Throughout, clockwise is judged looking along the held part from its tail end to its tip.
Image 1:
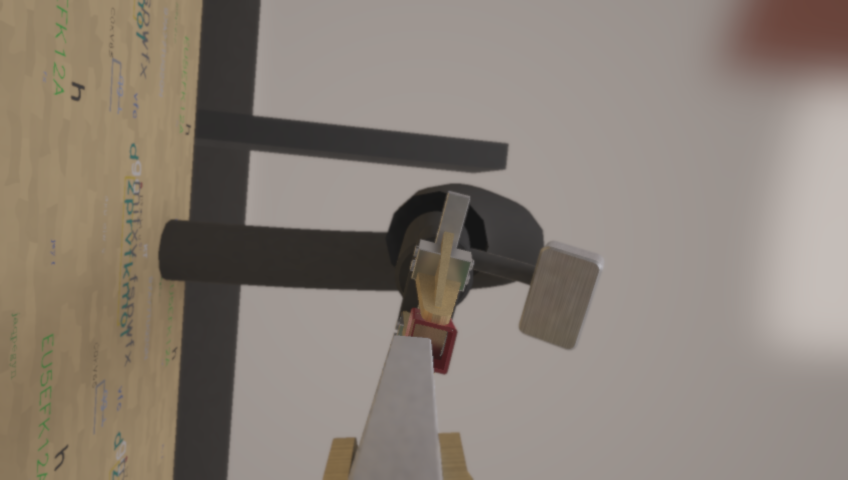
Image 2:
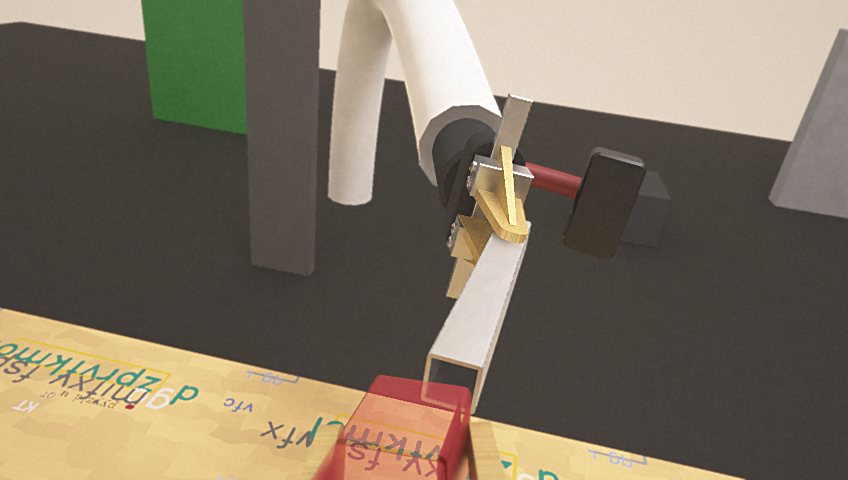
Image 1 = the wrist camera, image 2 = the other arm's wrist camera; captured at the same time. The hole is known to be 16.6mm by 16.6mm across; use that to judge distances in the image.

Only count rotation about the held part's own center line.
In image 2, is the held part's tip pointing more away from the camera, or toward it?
Toward

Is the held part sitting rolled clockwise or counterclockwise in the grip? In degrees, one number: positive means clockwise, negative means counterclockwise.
7

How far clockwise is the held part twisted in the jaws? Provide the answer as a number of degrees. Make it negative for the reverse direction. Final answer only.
7
